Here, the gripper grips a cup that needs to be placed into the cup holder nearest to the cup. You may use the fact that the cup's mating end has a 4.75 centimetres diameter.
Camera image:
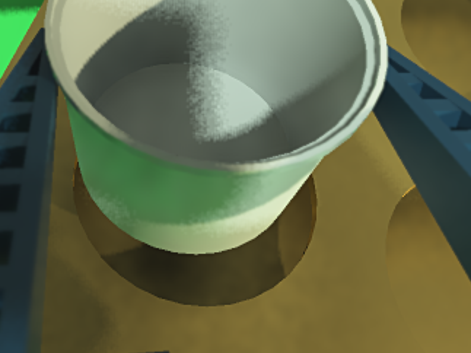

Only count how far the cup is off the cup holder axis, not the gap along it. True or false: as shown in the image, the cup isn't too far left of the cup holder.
False
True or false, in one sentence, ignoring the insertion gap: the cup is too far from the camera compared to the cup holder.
True, it is too far from the camera.
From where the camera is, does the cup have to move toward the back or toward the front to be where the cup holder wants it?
front
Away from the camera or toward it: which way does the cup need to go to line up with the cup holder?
toward
